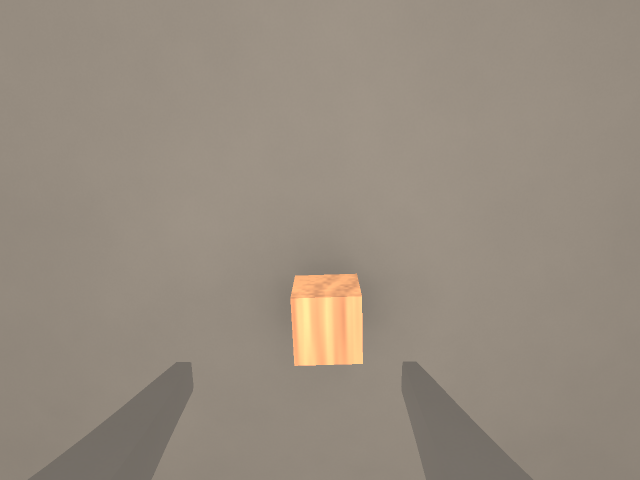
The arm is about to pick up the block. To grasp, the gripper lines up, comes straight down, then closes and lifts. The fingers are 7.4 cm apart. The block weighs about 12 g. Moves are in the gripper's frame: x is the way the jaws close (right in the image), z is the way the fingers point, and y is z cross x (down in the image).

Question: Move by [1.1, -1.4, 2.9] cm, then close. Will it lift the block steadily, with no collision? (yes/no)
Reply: yes

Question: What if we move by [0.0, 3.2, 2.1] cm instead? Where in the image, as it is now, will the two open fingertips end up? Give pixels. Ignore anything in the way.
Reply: [214, 413] and [389, 413]
